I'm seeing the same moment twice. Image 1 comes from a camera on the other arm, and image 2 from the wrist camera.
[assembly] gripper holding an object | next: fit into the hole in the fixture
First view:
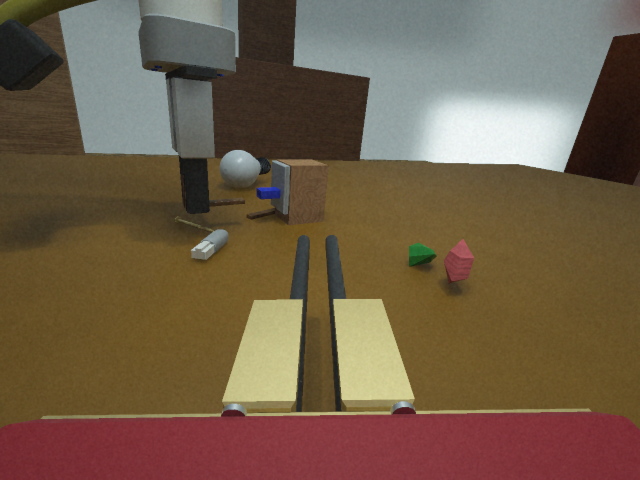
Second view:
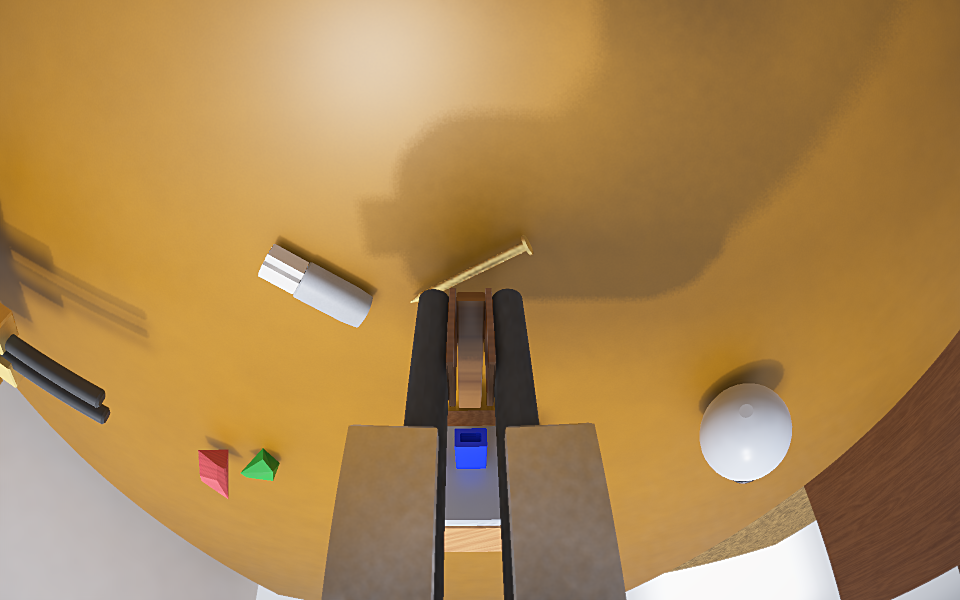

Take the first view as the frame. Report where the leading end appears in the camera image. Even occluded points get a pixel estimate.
x=243, y=200
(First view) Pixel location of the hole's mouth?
x=258, y=193
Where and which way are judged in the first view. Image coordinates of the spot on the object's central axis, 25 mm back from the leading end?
x=218, y=202
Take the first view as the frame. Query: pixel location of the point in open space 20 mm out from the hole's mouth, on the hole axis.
x=239, y=194
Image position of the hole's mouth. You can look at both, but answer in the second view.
x=470, y=437
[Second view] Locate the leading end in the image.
x=469, y=403
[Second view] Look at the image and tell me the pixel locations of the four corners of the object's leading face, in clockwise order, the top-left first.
x=458, y=399, x=480, y=399, x=481, y=407, x=458, y=407
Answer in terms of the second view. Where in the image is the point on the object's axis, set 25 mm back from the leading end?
x=470, y=361
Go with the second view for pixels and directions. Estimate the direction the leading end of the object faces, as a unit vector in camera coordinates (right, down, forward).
[-0.02, 0.76, 0.65]
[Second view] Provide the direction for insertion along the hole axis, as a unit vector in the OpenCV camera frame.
[-0.01, 0.74, 0.67]
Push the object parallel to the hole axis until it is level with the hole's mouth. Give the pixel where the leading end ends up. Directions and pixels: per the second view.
x=470, y=424
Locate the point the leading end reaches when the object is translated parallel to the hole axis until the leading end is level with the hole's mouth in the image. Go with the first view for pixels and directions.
x=258, y=199
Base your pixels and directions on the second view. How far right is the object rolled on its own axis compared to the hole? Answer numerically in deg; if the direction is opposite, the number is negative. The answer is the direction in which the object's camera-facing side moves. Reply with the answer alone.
0
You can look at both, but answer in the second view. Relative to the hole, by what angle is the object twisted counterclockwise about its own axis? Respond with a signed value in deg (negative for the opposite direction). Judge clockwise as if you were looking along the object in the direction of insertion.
0
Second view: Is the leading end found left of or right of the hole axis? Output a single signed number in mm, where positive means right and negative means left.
-0.2
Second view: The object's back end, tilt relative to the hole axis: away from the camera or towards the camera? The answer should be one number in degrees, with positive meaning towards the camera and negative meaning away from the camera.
-1
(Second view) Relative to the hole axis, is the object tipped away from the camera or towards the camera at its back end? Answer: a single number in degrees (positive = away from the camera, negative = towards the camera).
1
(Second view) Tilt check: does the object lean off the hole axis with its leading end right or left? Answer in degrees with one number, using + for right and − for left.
-1
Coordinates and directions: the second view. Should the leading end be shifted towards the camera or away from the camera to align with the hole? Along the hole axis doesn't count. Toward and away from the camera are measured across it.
towards
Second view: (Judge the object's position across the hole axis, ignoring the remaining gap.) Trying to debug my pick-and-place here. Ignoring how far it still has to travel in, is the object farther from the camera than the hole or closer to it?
Farther
